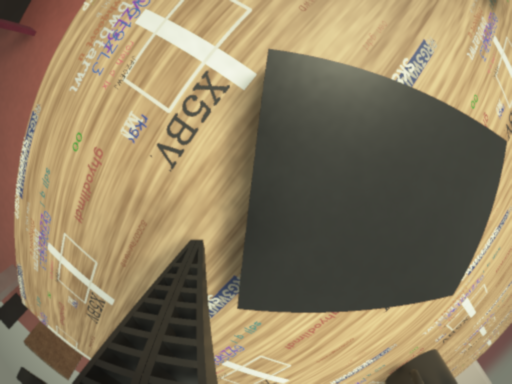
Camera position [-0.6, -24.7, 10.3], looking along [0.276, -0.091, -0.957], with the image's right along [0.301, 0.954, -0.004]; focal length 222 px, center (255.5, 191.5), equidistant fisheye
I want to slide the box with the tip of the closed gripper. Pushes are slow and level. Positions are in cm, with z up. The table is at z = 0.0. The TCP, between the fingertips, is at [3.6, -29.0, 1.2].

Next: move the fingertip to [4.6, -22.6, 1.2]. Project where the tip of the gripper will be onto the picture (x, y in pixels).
[332, 224]

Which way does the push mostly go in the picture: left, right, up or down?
right

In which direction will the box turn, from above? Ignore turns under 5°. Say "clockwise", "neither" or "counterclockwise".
neither

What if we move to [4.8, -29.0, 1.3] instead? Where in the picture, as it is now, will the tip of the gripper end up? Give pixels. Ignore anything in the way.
[208, 264]

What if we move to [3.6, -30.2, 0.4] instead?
[182, 241]
